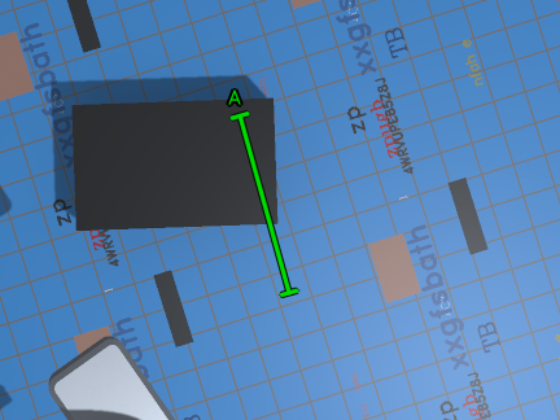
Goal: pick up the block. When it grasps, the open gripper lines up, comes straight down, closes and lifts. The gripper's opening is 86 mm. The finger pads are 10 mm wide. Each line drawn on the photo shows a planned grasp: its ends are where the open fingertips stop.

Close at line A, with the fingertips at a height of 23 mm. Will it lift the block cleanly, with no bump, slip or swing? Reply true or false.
false
